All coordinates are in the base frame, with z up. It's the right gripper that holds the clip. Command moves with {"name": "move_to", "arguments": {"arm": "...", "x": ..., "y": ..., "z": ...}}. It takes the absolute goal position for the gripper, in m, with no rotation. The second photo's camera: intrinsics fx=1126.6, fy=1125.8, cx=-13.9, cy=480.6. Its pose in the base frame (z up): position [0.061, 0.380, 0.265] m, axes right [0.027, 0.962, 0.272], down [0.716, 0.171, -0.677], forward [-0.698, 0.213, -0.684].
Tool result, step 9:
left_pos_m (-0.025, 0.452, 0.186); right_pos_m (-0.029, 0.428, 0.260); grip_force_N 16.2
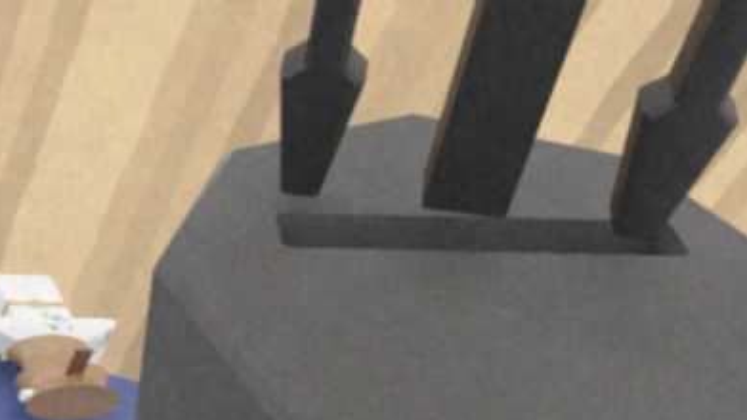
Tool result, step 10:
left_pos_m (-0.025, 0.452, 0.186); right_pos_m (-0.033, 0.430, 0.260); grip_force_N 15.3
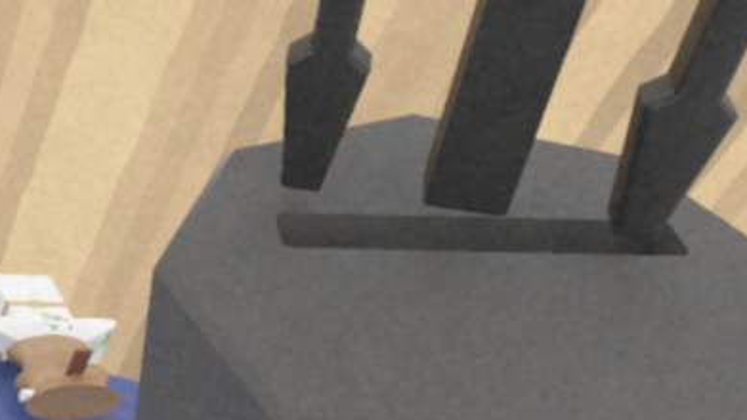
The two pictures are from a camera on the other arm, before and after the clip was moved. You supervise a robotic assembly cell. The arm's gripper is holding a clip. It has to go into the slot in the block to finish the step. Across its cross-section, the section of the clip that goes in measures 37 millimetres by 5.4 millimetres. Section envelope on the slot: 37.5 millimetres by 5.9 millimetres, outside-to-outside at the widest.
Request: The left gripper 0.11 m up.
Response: {"name": "move_to", "arguments": {"arm": "left", "x": -0.025, "y": 0.452, "z": 0.296}}
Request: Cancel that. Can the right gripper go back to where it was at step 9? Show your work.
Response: Now at (-0.033, 0.430, 0.260)
Move by (0.004, -0.002, 0.000)
x: -0.033 + 0.004 = -0.029
y: 0.430 - 0.002 = 0.428
z: 0.260 + 0.000 = 0.260
Answer: {"name": "move_to", "arguments": {"arm": "right", "x": -0.029, "y": 0.428, "z": 0.260}}
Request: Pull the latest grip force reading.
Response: 15.3 N
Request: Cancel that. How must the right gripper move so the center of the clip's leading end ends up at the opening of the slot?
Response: {"name": "move_to", "arguments": {"arm": "right", "x": -0.031, "y": 0.433, "z": 0.258}}
